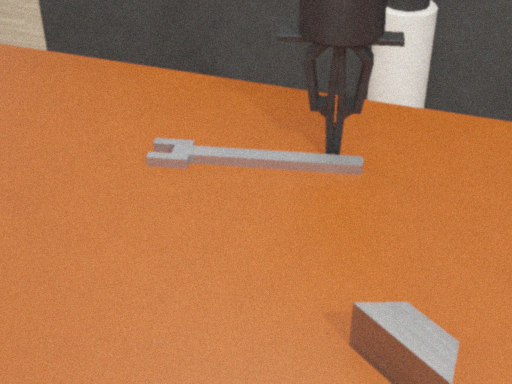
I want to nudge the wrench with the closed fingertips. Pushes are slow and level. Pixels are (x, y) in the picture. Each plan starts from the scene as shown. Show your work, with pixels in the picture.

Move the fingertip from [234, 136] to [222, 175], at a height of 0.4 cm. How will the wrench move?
Center of mass: [245, 158]
Looking along the push, its line passes 1.8 cm right of the center of mass.
Pushing on the right turns it counterclockwise.
Answer: It slides, and turns counterclockwise by about 25° (seen from above).

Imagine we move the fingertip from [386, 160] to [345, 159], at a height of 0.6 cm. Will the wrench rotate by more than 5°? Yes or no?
Center of mass: [245, 158]
The line of the push goes through the center of mass.
That leaves almost no lever to turn it.
Answer: No

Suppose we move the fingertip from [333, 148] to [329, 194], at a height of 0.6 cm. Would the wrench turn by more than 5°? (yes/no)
Center of mass: [245, 158]
Looking along the push, its line passes 8.7 cm left of the center of mass.
Pushing on the left turns it clockwise.
Answer: yes

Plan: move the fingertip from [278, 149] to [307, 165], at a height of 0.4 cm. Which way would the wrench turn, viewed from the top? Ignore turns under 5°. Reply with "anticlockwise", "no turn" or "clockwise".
Center of mass: [245, 158]
Looking along the push, its line passes 3.7 cm left of the center of mass.
Pushing on the left turns it clockwise.
Answer: clockwise

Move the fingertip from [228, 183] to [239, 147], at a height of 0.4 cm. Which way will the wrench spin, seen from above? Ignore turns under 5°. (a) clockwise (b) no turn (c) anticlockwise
Center of mass: [245, 158]
Looking along the push, its line passes 1.0 cm left of the center of mass.
Pushing on the left turns it clockwise.
Answer: a
